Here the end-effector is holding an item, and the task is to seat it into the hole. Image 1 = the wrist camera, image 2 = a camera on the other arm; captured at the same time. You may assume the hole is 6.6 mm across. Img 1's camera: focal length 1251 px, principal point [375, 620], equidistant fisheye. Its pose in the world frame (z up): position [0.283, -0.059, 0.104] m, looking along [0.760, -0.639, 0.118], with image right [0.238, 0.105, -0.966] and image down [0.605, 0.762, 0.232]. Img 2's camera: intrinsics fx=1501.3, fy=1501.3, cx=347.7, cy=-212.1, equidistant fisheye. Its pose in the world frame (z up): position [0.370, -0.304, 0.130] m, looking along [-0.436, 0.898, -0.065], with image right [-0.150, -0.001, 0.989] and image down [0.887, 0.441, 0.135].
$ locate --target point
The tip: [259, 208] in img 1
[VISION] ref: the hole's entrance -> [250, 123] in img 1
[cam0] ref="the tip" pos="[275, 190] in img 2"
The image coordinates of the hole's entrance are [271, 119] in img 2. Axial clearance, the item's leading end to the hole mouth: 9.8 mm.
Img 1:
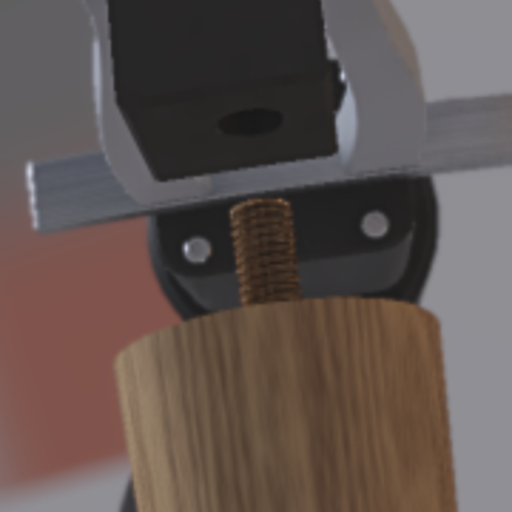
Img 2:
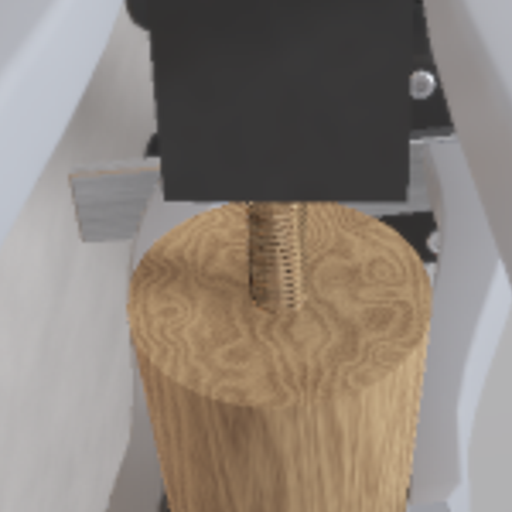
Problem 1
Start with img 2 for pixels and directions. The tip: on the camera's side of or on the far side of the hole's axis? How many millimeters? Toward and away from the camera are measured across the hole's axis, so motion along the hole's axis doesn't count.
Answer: Far side, 1 mm

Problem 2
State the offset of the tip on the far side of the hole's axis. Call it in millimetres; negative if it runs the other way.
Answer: +1

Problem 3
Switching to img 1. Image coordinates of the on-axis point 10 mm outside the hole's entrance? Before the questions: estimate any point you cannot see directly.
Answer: [262, 215]

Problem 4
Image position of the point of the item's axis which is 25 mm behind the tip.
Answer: [292, 462]

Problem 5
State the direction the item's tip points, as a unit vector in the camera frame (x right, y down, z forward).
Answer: [-0.14, -0.99, 0.02]

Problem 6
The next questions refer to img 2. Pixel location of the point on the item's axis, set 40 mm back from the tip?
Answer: [286, 456]

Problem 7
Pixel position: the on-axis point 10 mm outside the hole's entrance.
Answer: [274, 202]

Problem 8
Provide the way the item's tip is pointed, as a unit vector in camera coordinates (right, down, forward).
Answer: [0.00, -0.90, -0.43]

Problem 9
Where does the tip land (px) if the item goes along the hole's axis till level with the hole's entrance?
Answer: [272, 109]

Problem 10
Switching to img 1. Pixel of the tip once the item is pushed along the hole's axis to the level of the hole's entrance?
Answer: [248, 117]

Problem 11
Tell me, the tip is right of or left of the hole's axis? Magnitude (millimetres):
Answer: 0 mm
